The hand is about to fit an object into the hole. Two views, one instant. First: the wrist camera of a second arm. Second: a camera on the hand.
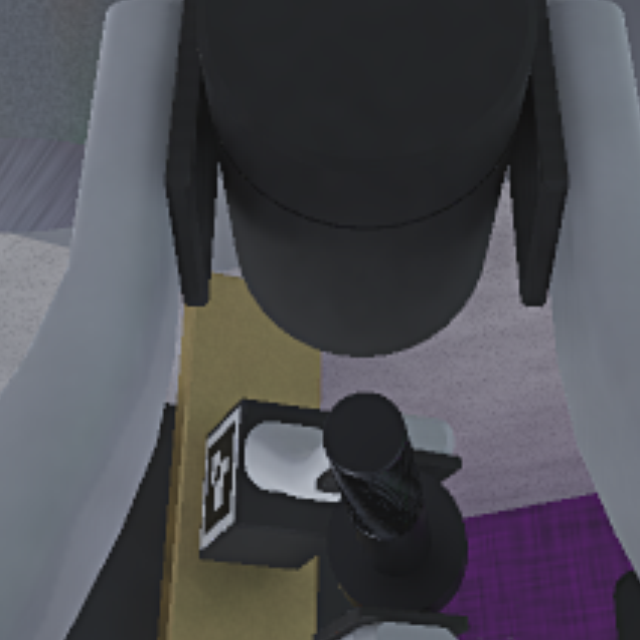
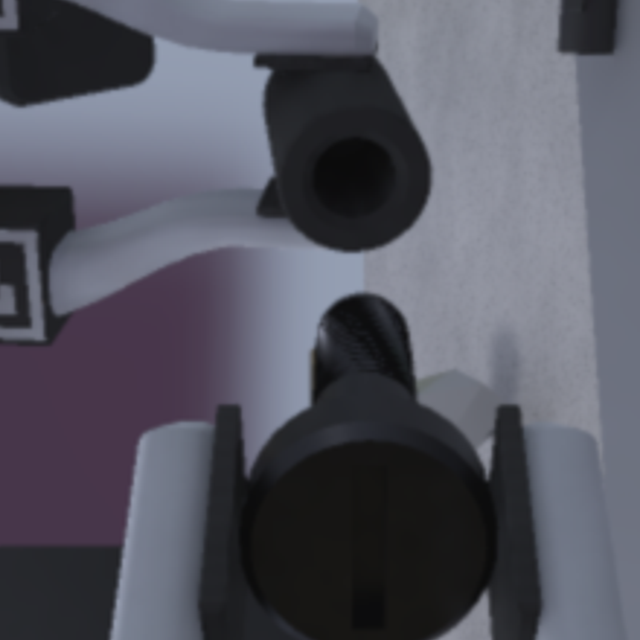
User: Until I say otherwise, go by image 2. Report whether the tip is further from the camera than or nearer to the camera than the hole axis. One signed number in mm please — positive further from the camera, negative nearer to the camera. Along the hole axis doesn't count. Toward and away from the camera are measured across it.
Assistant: -1.7
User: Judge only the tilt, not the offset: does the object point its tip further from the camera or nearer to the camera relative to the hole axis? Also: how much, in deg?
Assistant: 8° further
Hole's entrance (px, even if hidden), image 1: (361, 231)
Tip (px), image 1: (364, 432)
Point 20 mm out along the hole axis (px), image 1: (359, 317)
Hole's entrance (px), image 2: (355, 181)
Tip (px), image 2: (362, 335)
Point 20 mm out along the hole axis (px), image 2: (377, 246)
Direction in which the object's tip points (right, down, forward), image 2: [-0.02, -0.29, 0.96]
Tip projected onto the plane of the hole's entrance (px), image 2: (319, 177)
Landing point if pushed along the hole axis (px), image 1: (370, 288)
